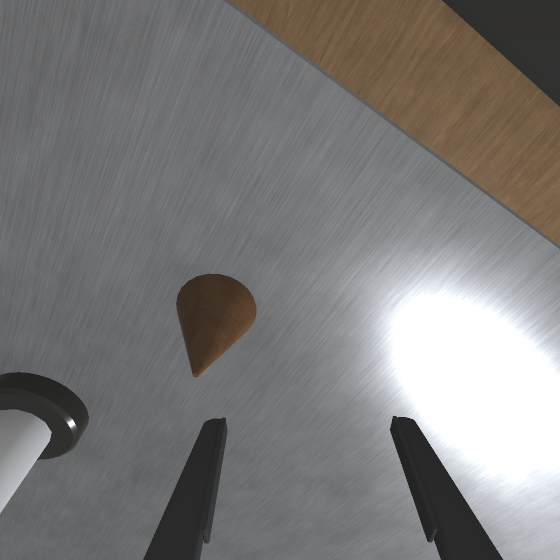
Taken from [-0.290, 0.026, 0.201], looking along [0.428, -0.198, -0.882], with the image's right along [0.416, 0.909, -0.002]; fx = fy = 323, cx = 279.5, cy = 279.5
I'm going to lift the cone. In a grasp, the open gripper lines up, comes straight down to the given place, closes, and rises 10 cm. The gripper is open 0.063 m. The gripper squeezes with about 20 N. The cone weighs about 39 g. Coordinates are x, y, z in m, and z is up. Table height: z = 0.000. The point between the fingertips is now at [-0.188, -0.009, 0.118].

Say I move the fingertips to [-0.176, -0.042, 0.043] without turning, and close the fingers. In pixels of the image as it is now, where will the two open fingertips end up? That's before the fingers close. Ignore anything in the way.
[207, 346] and [308, 345]

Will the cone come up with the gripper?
No

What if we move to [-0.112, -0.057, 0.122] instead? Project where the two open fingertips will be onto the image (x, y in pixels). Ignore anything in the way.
[216, 550] and [341, 550]

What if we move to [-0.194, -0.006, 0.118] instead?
[226, 413] and [394, 411]
